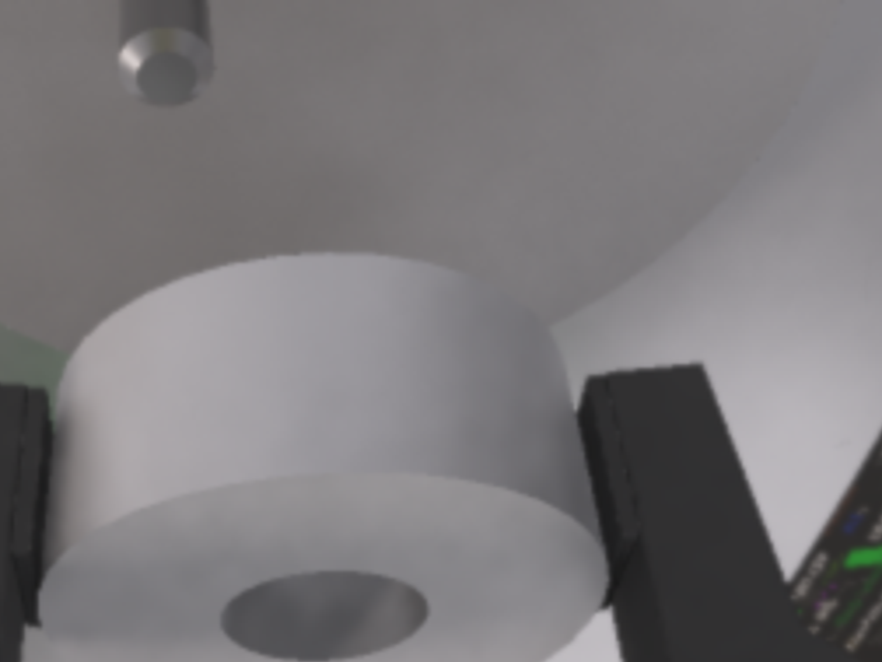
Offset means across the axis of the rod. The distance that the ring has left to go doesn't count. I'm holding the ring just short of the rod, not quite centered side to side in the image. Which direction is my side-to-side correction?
Leftward.

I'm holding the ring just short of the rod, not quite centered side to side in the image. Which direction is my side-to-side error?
Rightward.

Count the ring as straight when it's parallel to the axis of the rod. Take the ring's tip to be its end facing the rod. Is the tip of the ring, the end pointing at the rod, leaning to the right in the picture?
Yes

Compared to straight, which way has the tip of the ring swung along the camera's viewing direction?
Toward the camera

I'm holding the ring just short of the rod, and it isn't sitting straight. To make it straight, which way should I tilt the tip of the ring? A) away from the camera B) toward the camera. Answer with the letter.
A

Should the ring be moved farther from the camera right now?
No

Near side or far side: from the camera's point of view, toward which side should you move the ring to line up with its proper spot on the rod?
Near side
